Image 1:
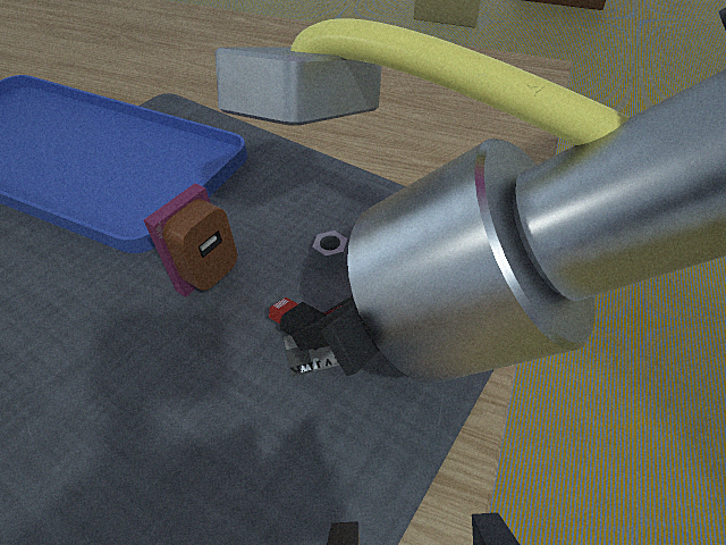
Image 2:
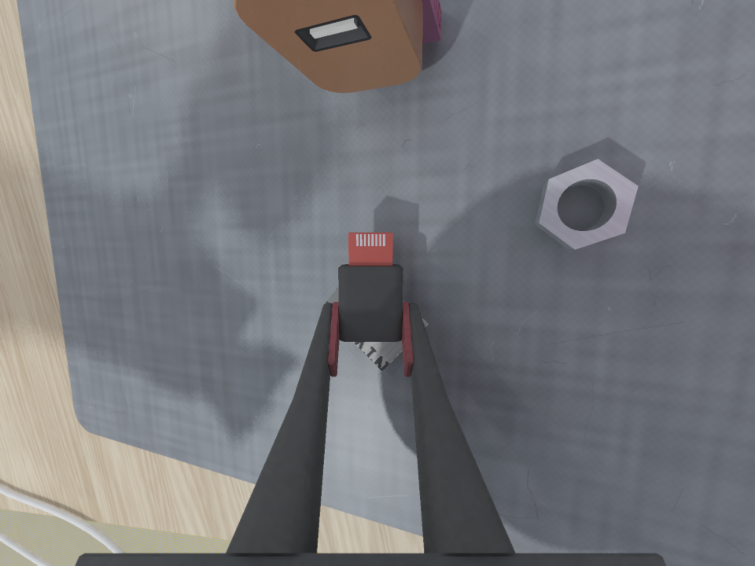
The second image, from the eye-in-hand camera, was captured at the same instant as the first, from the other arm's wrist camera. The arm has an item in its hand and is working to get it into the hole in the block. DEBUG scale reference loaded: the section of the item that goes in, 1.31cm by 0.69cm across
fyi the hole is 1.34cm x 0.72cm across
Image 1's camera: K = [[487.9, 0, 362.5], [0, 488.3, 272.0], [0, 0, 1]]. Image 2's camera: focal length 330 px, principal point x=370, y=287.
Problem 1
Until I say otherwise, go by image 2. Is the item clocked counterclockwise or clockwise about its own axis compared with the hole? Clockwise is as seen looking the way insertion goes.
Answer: clockwise
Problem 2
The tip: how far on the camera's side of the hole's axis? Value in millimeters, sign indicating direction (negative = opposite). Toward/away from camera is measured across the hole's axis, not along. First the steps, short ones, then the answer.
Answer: Image 2: tip at x=370, y=232, hole at x=333, y=34
Image 1: tip at x=277, y=306, hole at x=210, y=244
Let g be the gap along the axis, d the offset away from image 2's camera, and s the offset to the right in image 2
s ≈ 8.9 mm
In image 2 it looks 47.5 mm out along the axis: 0.87 g + 0.49 d - 0.03 s = 47.5
In image 1 it looks 12.5 mm across the axis (down is positive): 0.8 d - 0.6 s = 12.5
Solving: g = 42.3 mm, d = 22.3 mm
Final answer: -22.3
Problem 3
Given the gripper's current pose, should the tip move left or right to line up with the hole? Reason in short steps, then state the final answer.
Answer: Tip at x=370, y=232, hole at x=333, y=34
Gap along the axis ≈ 42.2 mm
Pushed straight in, it lands at x=370, y=83
Its miss has a component of 35.4 px right
Scale that way ≈ 3.97 px/mm
Offset = 35.4 / 3.97 = 8.9 mm
Final answer: left
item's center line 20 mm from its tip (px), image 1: x=306, y=323
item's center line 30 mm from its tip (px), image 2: x=370, y=328
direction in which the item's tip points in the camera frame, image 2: [0.00, -0.99, -0.14]
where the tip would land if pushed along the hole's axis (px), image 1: x=220, y=274
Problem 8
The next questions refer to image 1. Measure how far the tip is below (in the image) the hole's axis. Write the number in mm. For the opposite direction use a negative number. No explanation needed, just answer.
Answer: 12.0
